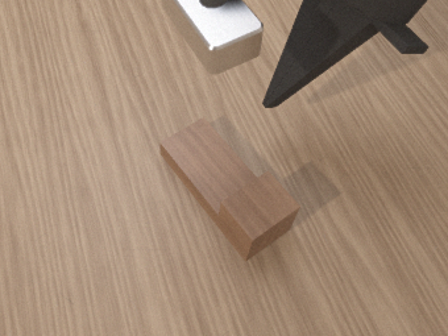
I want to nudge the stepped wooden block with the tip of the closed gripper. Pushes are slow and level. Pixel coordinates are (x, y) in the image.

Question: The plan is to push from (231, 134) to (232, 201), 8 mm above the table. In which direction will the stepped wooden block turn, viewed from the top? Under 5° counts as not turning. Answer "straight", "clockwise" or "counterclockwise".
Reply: counterclockwise
